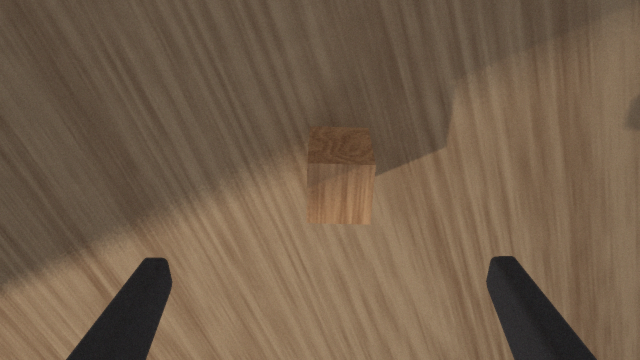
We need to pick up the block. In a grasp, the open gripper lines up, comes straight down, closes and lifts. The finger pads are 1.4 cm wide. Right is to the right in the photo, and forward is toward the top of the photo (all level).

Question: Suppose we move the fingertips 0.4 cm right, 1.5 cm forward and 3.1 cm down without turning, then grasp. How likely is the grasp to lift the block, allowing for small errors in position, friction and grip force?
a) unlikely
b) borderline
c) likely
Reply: c

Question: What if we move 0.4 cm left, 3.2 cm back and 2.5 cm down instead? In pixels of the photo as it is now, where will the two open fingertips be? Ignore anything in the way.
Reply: (190, 293) and (442, 292)

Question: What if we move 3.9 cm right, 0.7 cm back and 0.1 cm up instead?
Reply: (296, 291) and (611, 290)

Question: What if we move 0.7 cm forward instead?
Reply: (166, 254) and (492, 252)
